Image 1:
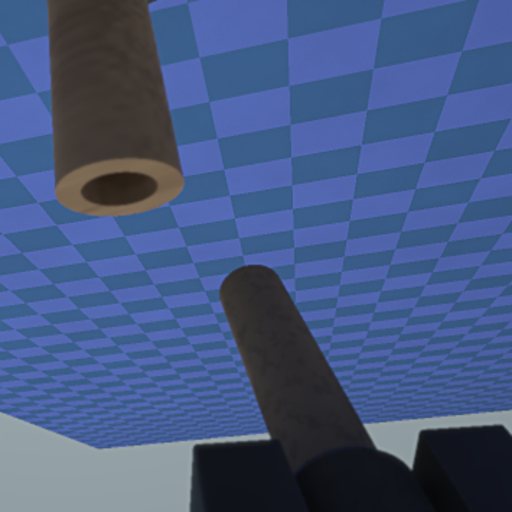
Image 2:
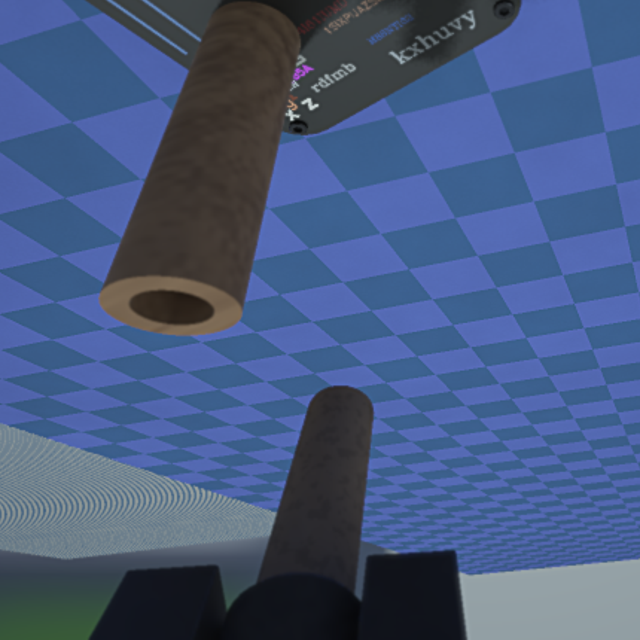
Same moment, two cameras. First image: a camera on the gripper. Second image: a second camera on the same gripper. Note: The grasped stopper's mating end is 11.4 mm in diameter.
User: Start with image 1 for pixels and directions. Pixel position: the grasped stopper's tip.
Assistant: (250, 290)
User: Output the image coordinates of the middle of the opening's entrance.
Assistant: (119, 189)
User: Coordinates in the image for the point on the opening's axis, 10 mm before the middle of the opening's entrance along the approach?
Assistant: (128, 259)
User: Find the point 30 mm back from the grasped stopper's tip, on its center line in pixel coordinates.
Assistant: (344, 493)
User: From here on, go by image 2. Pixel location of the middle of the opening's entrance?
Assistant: (172, 308)
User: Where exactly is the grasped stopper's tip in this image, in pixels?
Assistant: (340, 412)
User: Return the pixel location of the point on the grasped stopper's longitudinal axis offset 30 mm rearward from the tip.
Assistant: (299, 621)
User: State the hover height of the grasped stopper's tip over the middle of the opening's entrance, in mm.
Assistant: 9 mm
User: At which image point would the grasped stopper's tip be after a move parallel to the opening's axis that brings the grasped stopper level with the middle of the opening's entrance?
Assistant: (346, 354)
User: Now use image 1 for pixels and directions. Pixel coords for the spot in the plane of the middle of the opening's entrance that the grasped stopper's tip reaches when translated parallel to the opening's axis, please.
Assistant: (236, 234)
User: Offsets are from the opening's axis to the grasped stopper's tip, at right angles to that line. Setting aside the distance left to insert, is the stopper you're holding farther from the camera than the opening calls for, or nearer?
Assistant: Farther
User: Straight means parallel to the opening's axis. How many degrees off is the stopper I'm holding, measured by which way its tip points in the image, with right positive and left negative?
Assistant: -7°
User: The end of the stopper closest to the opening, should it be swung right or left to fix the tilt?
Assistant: It should be swung right.
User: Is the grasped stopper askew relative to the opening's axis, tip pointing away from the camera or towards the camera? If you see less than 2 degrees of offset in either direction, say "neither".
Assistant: away
